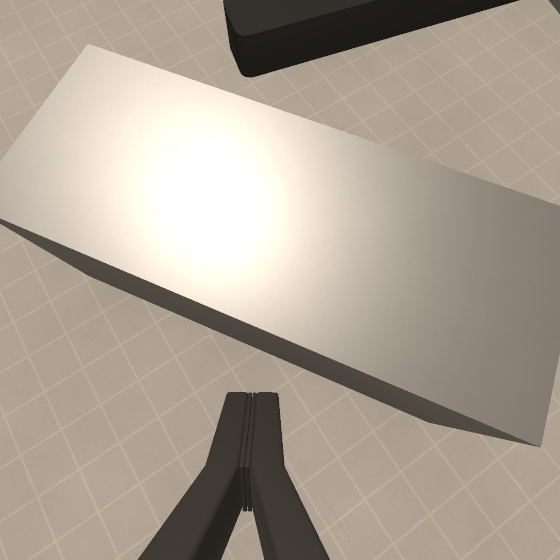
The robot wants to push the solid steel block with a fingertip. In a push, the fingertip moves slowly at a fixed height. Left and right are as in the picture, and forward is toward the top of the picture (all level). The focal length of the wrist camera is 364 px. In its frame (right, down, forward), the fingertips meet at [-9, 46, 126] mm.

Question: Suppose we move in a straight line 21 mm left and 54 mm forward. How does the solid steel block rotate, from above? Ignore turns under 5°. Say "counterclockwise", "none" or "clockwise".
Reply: clockwise

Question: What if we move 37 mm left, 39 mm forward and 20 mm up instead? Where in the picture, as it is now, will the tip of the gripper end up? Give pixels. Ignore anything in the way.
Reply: [138, 291]
